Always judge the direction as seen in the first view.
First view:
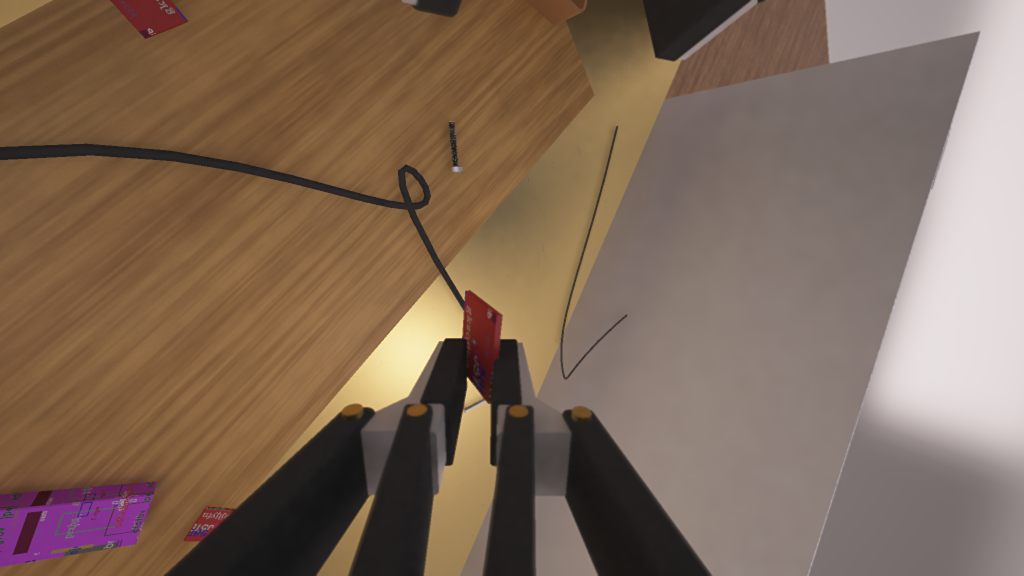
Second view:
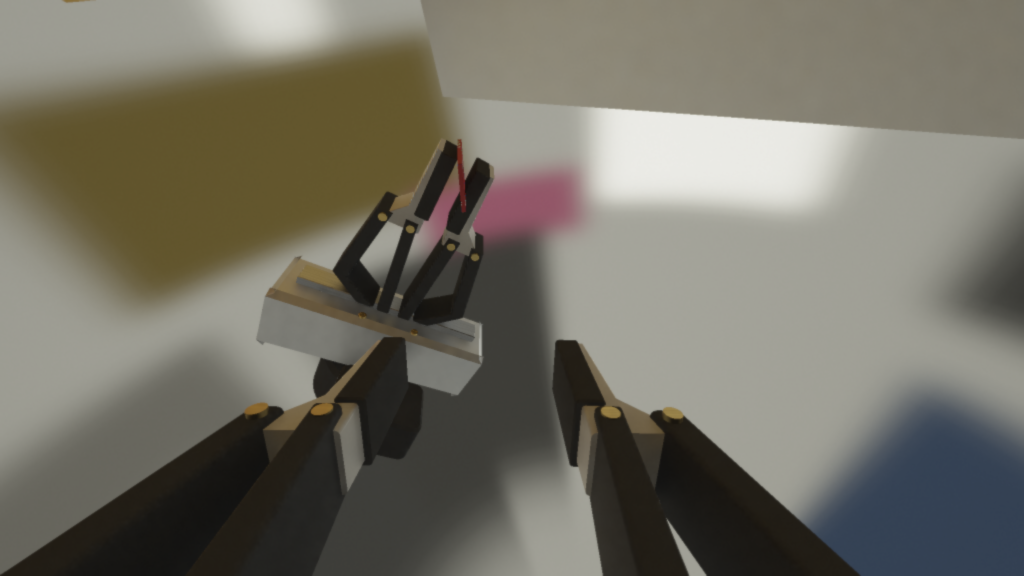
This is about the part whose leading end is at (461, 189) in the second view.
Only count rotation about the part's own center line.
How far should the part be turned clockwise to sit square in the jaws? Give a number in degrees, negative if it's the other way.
30

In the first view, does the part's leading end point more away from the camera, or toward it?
Toward

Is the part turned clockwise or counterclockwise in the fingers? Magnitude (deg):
30 degrees counterclockwise
